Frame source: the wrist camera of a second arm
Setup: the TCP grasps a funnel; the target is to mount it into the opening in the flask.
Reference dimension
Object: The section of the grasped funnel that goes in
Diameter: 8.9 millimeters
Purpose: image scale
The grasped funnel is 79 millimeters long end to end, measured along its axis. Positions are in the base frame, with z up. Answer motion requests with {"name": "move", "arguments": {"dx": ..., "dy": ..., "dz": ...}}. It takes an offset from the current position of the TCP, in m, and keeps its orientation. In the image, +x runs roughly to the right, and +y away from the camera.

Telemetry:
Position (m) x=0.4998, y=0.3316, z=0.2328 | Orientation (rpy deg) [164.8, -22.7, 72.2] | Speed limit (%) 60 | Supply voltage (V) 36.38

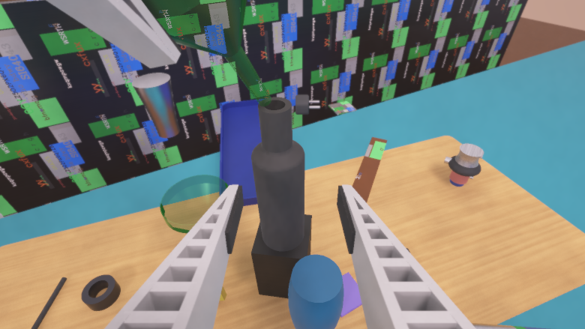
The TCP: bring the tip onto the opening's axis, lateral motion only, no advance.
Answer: {"name": "move", "arguments": {"dx": 0.0048, "dy": -0.0010, "dz": 0.0000}}

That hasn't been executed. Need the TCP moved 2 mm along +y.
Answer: {"name": "move", "arguments": {"dx": 0.0000, "dy": 0.0020, "dz": 0.0000}}
